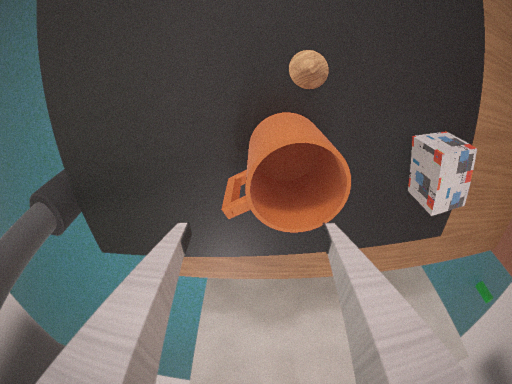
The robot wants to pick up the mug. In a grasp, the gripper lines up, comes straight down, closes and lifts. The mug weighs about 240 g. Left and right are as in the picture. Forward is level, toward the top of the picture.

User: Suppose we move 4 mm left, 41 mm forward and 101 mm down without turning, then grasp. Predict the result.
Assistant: The fingers miss it, and close on air.

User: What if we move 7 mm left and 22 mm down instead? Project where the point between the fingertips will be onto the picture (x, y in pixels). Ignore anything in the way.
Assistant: (244, 206)

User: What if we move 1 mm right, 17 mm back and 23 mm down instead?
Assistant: (257, 227)
